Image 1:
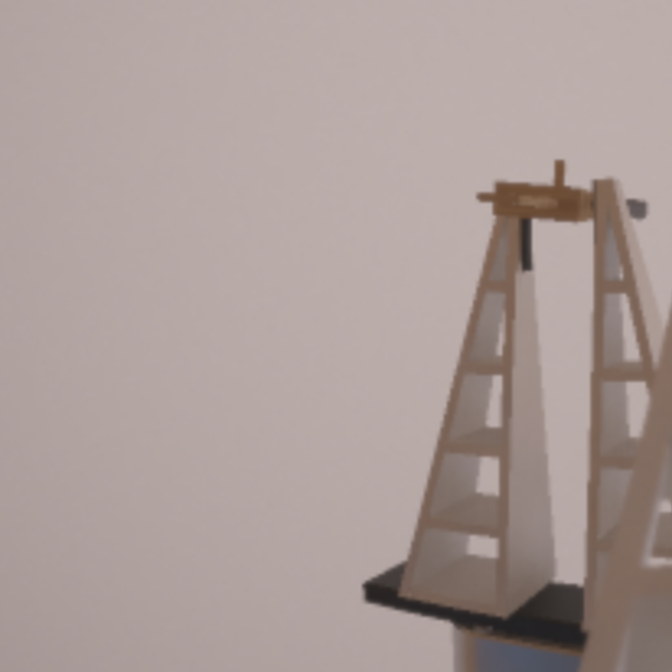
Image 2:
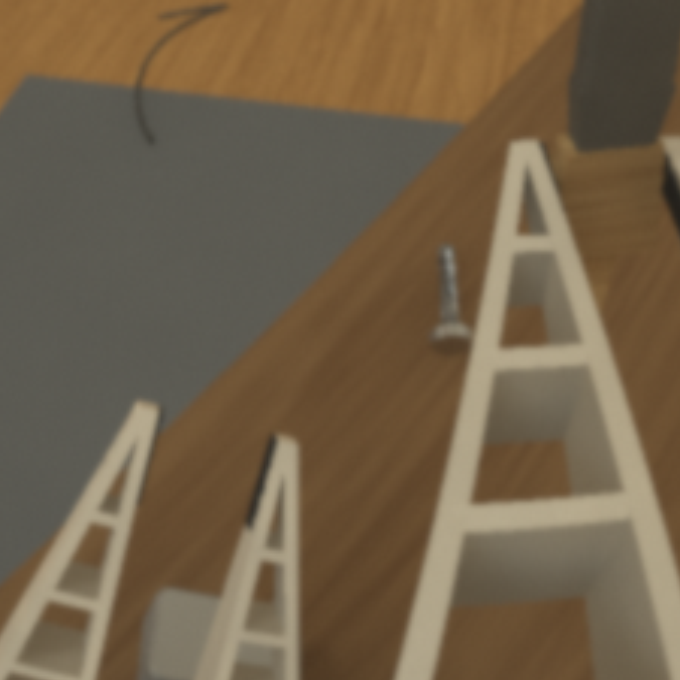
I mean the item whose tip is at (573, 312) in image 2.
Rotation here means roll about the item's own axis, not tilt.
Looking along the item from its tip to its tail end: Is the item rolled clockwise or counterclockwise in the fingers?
clockwise
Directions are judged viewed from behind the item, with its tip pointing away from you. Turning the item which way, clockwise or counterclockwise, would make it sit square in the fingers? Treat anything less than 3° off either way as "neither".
clockwise
